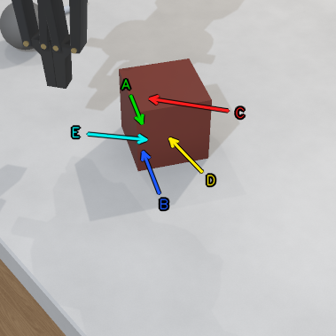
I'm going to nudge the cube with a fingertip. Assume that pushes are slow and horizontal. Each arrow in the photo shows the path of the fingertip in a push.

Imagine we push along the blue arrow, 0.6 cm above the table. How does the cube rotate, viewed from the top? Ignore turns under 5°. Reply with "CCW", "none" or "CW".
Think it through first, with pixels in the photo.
The push goes from (159, 193) to (143, 152).
In the photo, it goes mostly up.
The center of mass is at (163, 114). Projected to the push's height, it's at (163, 136).
The push's line passes left of the center of mass.
Pushing up, left of the center of mass, turns it clockwise.
Answer: CW
